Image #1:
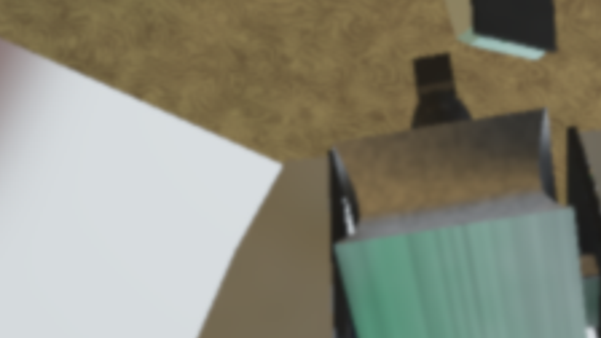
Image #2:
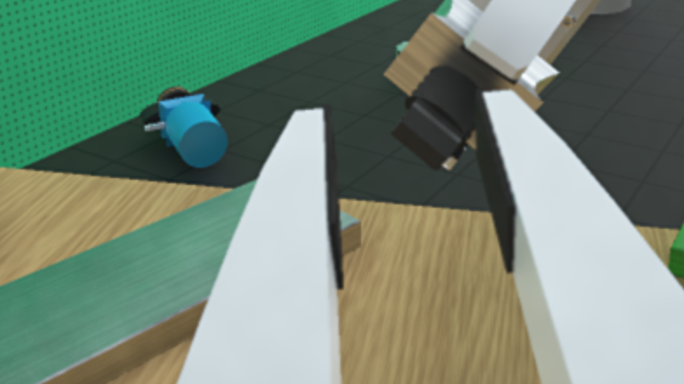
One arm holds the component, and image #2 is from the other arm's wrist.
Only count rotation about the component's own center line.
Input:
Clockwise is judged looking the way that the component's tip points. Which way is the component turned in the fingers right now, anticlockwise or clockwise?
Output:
anticlockwise
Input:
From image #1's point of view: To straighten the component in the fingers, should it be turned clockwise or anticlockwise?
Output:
clockwise
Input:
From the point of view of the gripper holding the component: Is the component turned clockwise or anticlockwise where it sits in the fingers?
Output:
anticlockwise
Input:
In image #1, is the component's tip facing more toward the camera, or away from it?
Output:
away
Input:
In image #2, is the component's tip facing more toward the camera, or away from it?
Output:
toward
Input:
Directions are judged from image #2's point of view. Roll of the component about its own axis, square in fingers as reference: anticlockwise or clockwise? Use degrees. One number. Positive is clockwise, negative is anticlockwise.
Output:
+5
